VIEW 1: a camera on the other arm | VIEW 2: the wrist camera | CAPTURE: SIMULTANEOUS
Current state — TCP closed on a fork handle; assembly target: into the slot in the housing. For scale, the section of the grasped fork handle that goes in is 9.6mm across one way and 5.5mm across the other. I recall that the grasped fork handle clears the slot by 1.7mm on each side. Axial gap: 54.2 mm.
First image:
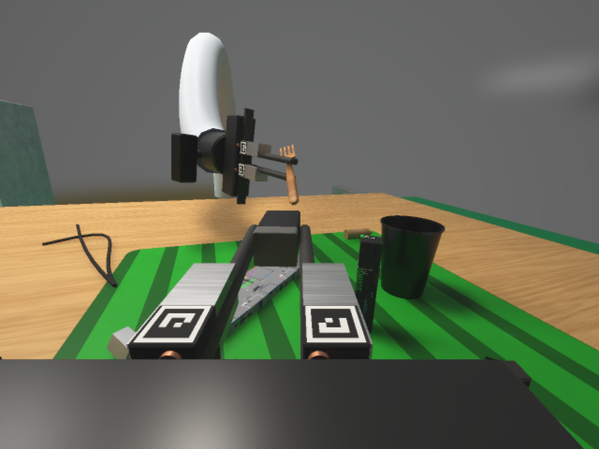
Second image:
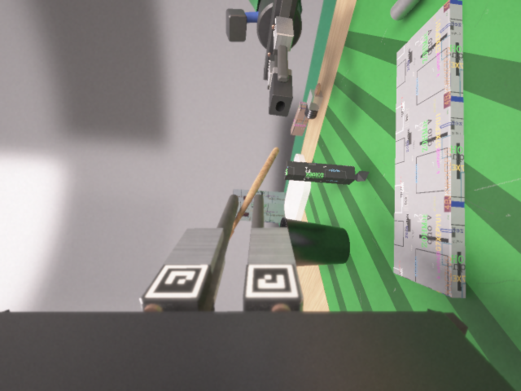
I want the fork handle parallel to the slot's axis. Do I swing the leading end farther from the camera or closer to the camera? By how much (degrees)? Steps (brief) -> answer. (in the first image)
Leading end at [294, 203]
50 mm back along its center line: [290, 177]
If it were straight, that would be at [297, 192]
The difference has a component of 13.2 px closer to the camera
At about 0.9 px/mm, that's 13.2 / 0.9 = 14.7 mm
Its rear end leans asin(14.7 / 50) = 17° that way, so its leading end points farther from the camera
Final answer: closer, 17 deg
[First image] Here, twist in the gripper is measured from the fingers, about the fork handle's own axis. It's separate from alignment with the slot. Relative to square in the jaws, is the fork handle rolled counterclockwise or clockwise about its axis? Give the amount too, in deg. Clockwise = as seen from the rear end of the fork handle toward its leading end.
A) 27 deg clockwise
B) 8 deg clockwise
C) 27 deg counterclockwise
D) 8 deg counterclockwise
A
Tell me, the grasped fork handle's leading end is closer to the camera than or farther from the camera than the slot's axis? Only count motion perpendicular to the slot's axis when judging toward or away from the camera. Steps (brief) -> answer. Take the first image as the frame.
The first image: leading end at [294, 203], slot at [283, 224]
The second image: leading end at [276, 149], slot at [280, 106]
Let g be the gap along the axis, d the offset away from the first image's camera, and s the offset to the right in the first image
s ≈ 3.7 mm
In the first image it looks 21.4 mm out along the axis: 0.33 g - 0.94 d + 0.03 s = 21.4
In the second image it looks 37.2 mm out along the axis: 0.63 g - 0.07 d + 0.78 s = 37.2
Solving: g = 54.1 mm, d = -3.7 mm
Final answer: closer
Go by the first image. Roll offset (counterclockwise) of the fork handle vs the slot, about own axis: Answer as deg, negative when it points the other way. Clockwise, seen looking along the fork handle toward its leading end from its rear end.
-17
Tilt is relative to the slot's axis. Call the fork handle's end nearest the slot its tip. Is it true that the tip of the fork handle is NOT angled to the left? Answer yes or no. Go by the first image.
yes
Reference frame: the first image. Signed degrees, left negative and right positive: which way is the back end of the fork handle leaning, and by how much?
-13°
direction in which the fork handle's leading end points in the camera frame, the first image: [0.09, 0.61, -0.79]
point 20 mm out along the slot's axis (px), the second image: [280, 120]
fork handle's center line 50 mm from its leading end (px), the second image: [255, 186]
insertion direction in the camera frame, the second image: [0.05, -0.86, 0.51]
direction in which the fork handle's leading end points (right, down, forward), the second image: [0.37, -0.69, 0.62]
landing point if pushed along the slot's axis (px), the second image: [277, 109]
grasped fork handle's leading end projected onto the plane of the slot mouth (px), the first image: [289, 221]
